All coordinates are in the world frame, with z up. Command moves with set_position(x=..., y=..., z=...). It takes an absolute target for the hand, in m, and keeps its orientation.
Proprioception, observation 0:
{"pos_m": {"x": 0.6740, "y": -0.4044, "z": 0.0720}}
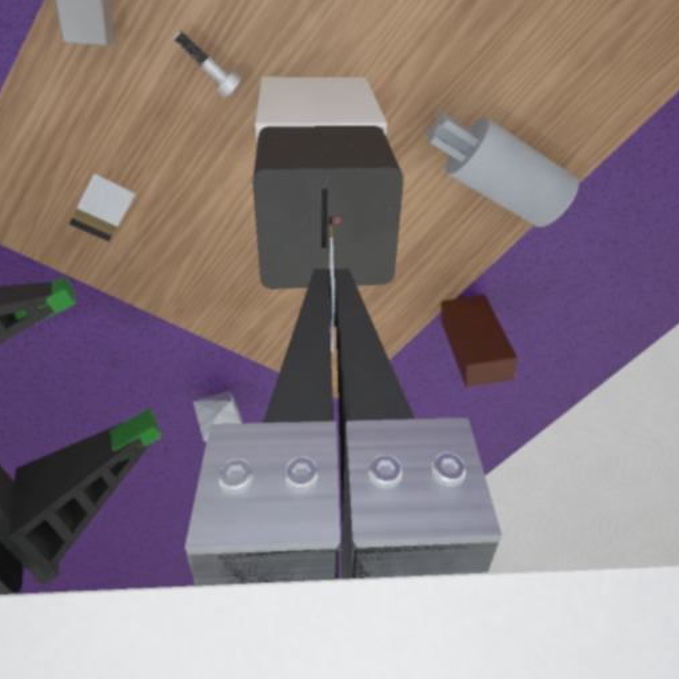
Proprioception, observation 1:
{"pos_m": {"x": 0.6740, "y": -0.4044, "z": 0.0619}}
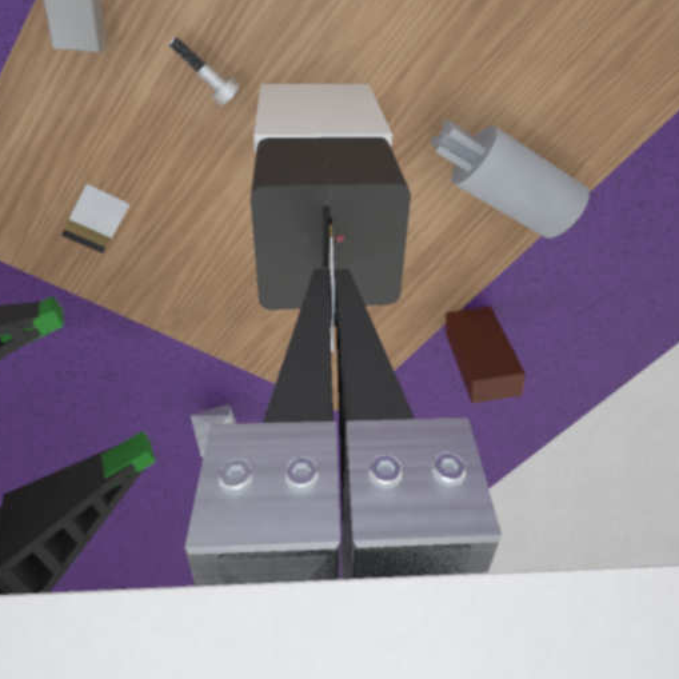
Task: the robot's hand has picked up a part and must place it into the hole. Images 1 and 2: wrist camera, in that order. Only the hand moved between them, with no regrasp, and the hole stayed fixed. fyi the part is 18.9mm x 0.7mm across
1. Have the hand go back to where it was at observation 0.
set_position(x=0.6740, y=-0.4044, z=0.0720)
